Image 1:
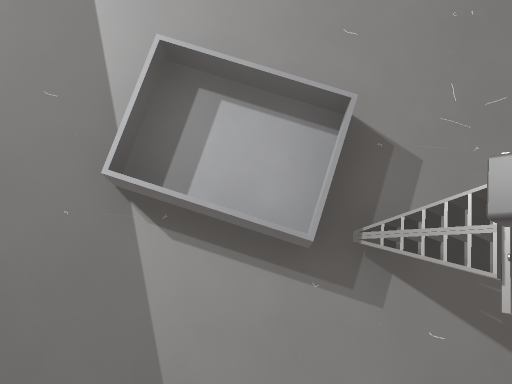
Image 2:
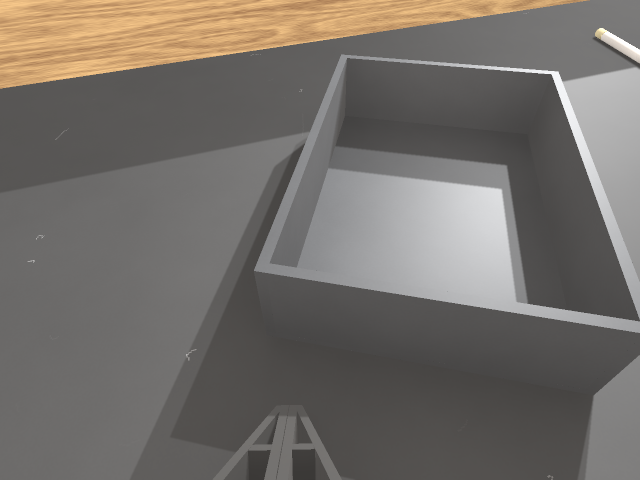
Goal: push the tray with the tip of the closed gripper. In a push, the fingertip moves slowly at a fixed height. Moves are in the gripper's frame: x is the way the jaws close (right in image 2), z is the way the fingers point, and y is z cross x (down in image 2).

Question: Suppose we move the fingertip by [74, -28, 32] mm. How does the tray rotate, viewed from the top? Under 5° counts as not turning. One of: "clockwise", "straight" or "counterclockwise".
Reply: counterclockwise
